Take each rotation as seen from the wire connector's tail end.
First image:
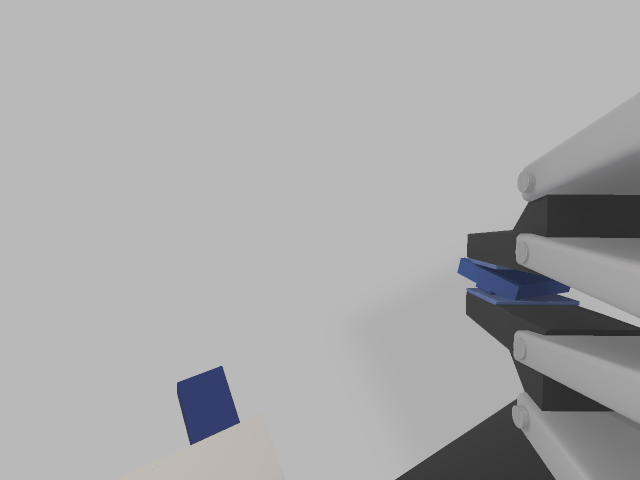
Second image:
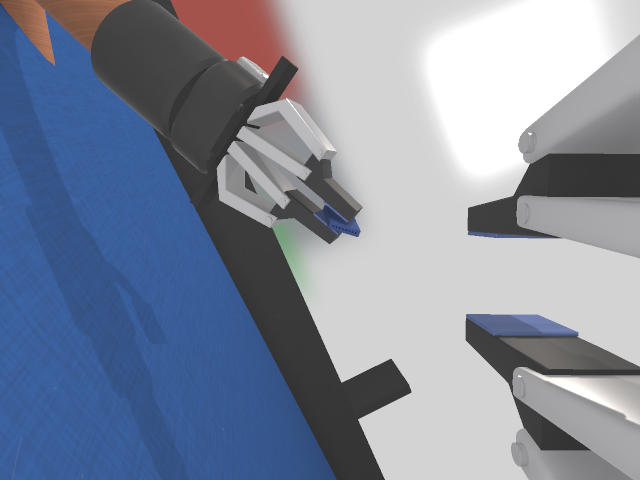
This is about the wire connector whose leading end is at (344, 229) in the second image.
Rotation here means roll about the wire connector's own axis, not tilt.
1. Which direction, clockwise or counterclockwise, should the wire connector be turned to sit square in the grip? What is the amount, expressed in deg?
Counterclockwise, 16°

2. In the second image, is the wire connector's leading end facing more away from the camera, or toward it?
Toward

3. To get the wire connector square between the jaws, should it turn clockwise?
No
